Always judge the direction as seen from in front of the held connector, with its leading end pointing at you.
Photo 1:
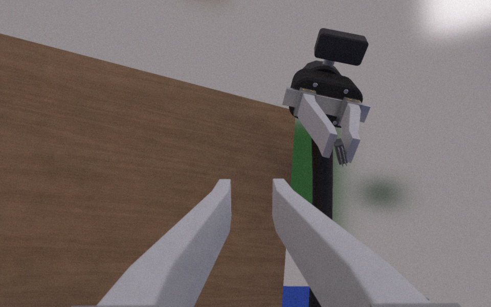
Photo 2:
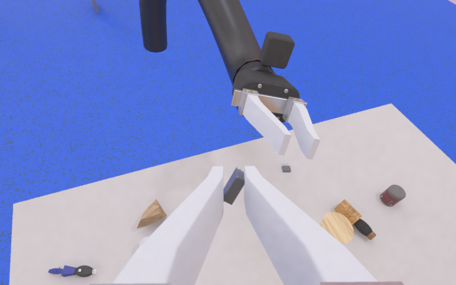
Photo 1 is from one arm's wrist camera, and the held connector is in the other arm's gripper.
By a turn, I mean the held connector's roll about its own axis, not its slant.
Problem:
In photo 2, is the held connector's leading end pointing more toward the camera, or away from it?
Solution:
away
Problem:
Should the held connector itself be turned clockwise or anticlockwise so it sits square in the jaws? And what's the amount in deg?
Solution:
clockwise, 29°
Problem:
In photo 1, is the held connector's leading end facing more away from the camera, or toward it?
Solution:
toward
